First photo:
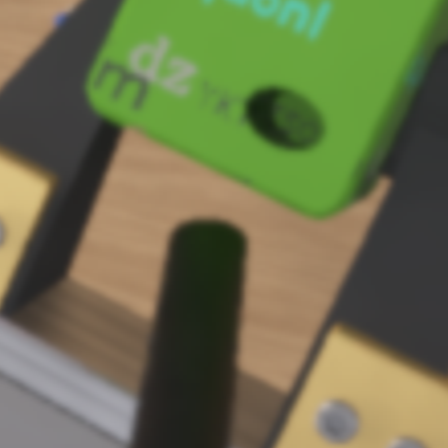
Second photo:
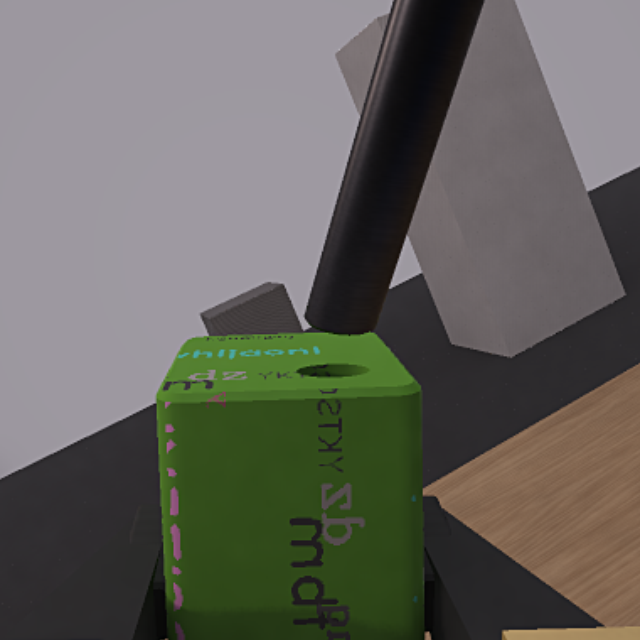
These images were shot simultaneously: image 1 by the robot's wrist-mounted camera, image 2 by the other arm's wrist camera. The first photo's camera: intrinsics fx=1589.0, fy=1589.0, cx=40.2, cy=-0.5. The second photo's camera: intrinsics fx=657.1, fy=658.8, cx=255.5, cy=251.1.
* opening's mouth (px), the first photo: x=284, y=118
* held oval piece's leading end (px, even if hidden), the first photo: x=208, y=238
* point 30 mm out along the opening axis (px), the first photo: x=234, y=117
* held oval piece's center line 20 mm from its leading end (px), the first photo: x=193, y=348
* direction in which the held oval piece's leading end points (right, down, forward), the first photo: [0.16, -0.30, 0.94]
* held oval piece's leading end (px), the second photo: x=339, y=324
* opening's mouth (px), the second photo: x=333, y=370
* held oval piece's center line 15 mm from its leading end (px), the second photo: x=386, y=171
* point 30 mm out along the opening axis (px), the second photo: x=326, y=100
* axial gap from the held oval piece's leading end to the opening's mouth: 8 mm
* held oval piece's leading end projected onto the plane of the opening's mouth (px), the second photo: x=341, y=406
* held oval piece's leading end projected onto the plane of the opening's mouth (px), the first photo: x=222, y=233
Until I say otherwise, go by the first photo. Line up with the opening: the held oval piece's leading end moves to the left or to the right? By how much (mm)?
right, 6 mm
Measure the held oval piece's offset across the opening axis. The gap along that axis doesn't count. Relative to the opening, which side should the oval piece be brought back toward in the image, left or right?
Right
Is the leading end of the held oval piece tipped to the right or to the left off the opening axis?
left
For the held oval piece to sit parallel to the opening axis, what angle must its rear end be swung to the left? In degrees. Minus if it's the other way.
5.7
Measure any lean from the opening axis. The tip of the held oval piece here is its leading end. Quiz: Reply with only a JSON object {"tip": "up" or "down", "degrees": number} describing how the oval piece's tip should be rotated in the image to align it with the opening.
{"tip": "down", "degrees": 21.9}
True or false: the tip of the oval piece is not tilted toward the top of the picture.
False
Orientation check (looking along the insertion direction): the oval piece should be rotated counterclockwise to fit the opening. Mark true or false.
False
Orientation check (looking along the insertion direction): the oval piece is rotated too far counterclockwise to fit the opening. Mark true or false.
True
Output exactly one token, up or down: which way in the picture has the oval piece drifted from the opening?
down
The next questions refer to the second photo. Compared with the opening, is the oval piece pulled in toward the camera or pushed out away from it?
Pulled in
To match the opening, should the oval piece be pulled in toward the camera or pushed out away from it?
Pushed out
